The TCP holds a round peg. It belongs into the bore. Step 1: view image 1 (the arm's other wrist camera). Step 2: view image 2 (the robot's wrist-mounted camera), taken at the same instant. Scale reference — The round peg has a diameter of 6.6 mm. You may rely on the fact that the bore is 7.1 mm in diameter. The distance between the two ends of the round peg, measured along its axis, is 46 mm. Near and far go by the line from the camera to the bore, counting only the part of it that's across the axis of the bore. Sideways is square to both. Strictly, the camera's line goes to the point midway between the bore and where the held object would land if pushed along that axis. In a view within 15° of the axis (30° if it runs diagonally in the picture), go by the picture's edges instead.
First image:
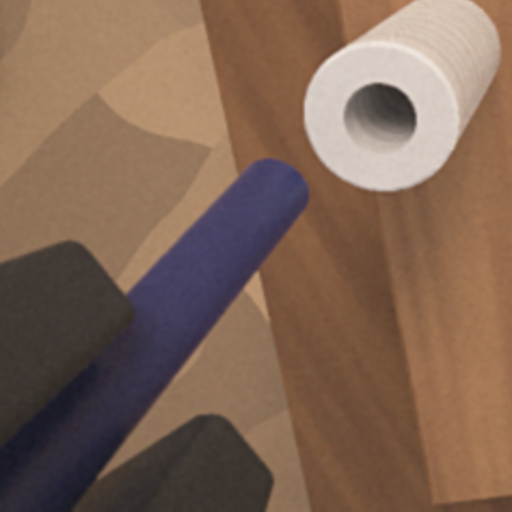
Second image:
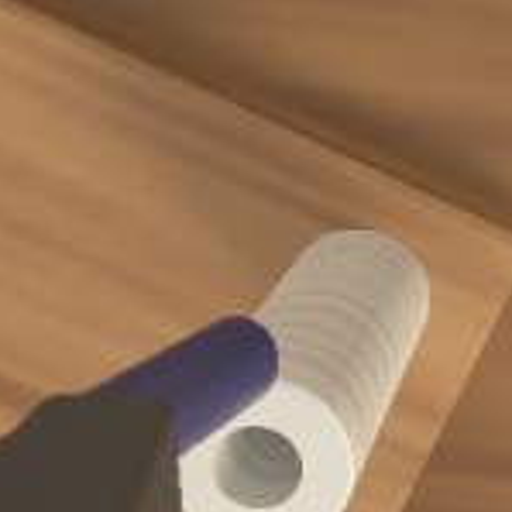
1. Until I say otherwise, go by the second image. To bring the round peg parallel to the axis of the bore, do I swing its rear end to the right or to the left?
Right

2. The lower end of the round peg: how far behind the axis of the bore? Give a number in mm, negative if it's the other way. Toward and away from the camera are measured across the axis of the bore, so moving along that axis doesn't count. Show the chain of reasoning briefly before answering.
The second image: leading end at [241, 358], bore at [257, 467]
The first image: leading end at [279, 184], bore at [380, 118]
Let g be the gap along the axis, d the offset away from the second image's camera, and s the offset to the right in the second image
s ≈ -5.6 mm
In the second image it looks -5.7 mm out along the axis: 0.62 g + 0.79 d + 0.04 s = -5.7
In the first image it looks 10.5 mm out along the axis: 0.4 g - 0.63 d - 0.66 s = 10.5
Solving: g = 2.7 mm, d = -9.1 mm
So: -9.1

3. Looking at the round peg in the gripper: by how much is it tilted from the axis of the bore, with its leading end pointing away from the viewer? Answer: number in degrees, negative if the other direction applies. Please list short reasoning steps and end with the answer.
Leading end at [241, 358]
10 mm back along its center line: [165, 405]
If it were straight, that would be at [182, 437]
The difference has a component of 15.5 px toward the viewer
At about 14.07 px/mm, that's 15.5 / 14.07 = 1.1 mm
Its rear end leans asin(1.1 / 10) = 6° that way, so its leading end points away from the viewer
So: 6

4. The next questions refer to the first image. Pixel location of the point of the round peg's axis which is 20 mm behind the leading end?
[142, 343]

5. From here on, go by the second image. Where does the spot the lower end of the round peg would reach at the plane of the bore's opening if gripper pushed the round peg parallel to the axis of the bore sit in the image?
[254, 340]

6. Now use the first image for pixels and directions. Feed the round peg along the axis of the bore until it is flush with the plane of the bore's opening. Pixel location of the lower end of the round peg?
[290, 174]

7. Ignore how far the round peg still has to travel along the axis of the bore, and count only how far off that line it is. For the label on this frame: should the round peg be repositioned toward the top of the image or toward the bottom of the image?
Top

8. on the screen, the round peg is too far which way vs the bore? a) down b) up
a

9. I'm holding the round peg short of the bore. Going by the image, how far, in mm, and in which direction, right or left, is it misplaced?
9.1 mm, left

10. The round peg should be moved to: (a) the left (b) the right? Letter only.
b

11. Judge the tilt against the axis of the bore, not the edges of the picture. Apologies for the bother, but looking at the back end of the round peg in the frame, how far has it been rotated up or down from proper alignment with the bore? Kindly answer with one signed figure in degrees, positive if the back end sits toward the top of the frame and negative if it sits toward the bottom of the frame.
-12°

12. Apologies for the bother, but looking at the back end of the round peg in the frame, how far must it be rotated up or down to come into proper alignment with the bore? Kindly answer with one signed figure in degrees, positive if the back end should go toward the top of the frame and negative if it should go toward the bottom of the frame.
+12°
